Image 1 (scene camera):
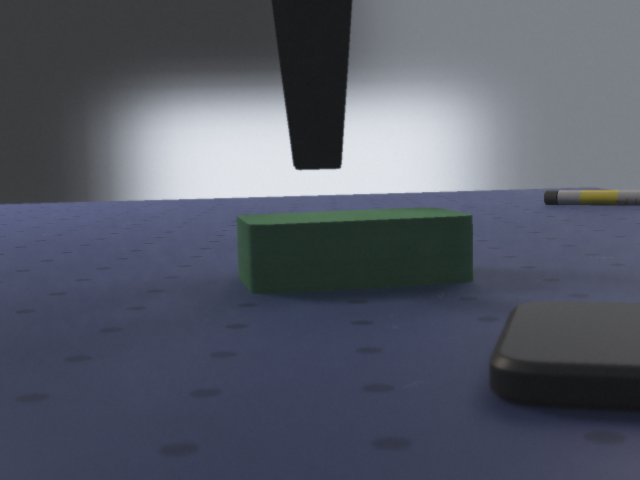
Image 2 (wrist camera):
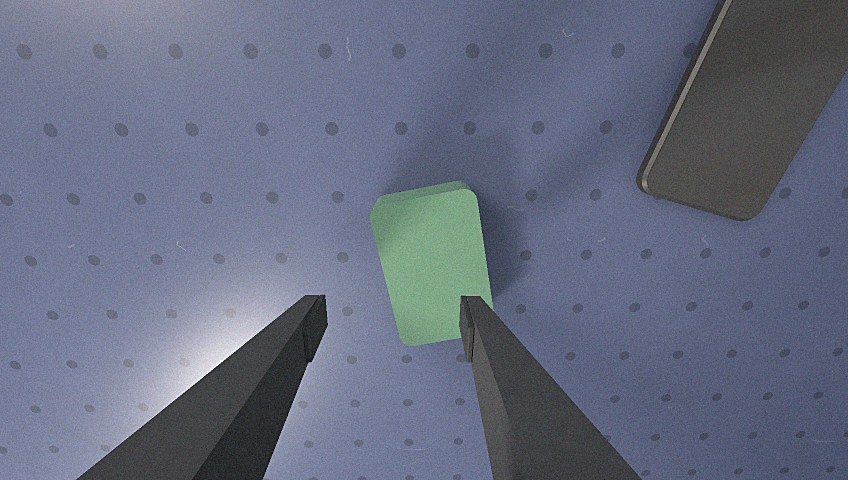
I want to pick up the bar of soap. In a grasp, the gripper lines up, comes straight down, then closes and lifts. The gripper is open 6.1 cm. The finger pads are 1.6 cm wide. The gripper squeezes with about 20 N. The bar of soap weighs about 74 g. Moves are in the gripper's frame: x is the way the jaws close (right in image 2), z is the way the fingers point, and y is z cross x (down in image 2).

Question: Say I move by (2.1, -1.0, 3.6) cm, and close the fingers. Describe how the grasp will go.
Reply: It's held firmly, and lifts cleanly.

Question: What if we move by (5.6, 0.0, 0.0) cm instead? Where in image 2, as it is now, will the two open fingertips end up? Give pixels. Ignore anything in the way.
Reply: (449, 310) and (580, 311)

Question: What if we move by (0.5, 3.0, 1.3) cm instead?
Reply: (347, 347) and (463, 348)

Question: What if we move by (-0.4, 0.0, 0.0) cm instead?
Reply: (318, 309) and (450, 310)
